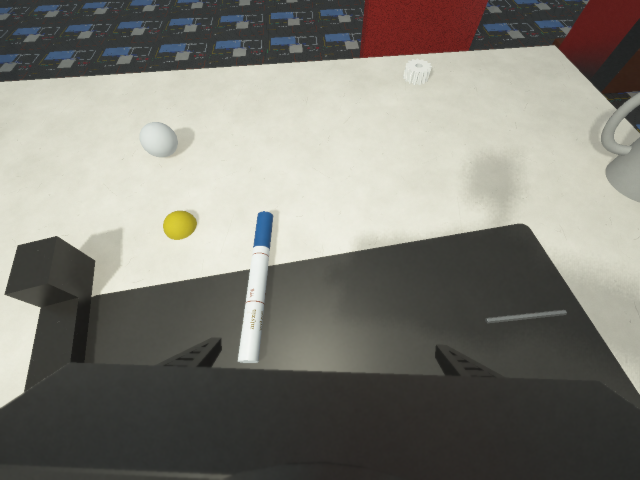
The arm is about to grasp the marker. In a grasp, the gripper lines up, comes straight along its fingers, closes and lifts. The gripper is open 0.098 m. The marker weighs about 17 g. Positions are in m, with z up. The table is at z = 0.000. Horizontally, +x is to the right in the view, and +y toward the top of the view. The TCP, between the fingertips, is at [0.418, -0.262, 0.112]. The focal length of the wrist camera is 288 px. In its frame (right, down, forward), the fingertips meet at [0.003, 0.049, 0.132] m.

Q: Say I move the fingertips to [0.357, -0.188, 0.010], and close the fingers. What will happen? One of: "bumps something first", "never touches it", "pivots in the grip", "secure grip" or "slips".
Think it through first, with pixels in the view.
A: Open fingertips: [203, 280] and [312, 283]
Their height above the table: 0.010 m
Way in: clear.
The fingers overlap it by 0.011 m from their tips.
Width at the pads: 0.015 m
Once gripped, the pads press on it head-on.
Weight: about 17 g
Center of mass: [257, 278]
The pads can hold that.
Answer: secure grip

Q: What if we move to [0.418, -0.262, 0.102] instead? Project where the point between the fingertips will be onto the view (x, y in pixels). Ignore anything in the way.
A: [327, 351]

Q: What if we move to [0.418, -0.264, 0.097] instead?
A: [327, 358]
